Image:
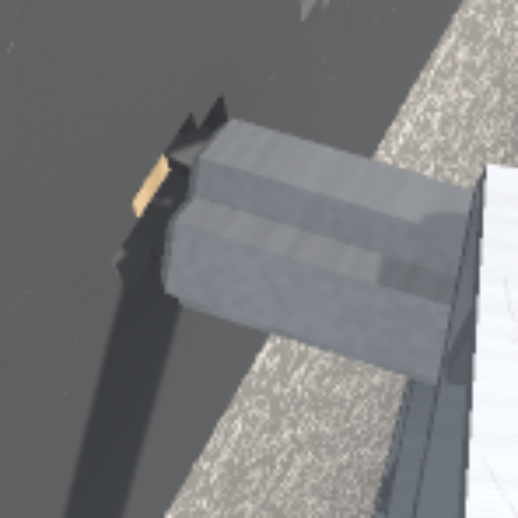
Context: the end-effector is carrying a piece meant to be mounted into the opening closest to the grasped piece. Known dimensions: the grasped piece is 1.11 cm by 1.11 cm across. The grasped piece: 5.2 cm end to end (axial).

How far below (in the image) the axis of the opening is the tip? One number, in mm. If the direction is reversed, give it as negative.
0.1
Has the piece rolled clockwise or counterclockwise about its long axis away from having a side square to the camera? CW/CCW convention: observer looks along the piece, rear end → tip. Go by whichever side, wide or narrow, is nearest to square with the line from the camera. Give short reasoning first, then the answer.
Across its tip, its midline runs from [187, 270] to [204, 143]
Square to the camera, that would run from [171, 282] to [220, 135]
So it's rolled about 36° counterclockwise
=> Counterclockwise
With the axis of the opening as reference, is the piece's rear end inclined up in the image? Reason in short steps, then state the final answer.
Tip at [196, 208]
10 mm back along its center line: [343, 253]
If it were straight, that would be at [333, 278]
The difference has a component of 27.1 px up in the image
At about 16.23 px/mm, that's 27.1 / 16.23 = 1.7 mm
Its rear end leans asin(1.7 / 10) = 10° that way, so its tip points down in the image
=> Yes
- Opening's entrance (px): [174, 194]
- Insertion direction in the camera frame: [-0.89, -0.42, 0.18]
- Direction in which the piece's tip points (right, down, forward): [-0.95, -0.27, 0.14]
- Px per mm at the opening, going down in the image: 16.2
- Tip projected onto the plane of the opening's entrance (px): [180, 200]
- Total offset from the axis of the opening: 1.7 mm
